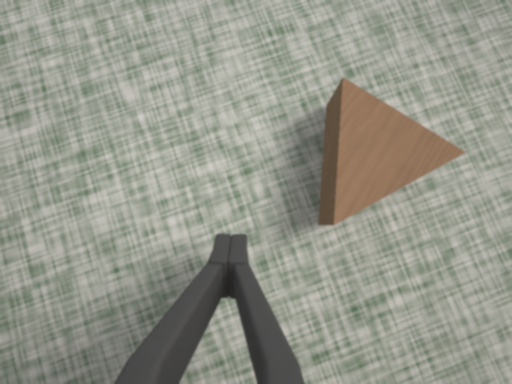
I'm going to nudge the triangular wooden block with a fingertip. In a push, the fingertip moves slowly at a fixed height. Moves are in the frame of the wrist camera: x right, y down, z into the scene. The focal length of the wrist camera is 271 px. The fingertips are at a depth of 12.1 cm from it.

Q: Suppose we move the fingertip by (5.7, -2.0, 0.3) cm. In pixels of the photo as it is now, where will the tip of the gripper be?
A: (356, 205)

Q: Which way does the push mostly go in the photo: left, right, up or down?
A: right

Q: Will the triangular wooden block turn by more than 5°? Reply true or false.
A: true

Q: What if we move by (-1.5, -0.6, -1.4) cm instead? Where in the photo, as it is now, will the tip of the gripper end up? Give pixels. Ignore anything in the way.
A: (189, 243)

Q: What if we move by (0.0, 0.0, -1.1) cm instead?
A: (229, 257)

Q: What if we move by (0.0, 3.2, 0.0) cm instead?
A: (232, 322)
